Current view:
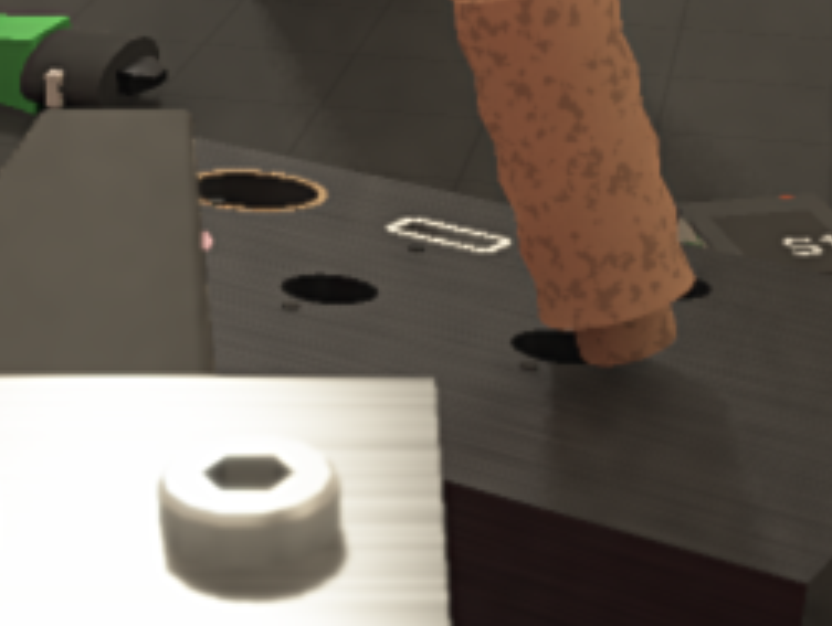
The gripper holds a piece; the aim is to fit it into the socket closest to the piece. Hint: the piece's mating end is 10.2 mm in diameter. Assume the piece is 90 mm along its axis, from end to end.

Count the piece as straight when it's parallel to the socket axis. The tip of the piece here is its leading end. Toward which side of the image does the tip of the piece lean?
Right
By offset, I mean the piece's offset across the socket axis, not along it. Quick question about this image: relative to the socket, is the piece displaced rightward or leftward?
It's displaced rightward.
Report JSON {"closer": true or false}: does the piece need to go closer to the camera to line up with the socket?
{"closer": false}
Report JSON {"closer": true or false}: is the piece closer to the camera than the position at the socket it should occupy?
{"closer": true}
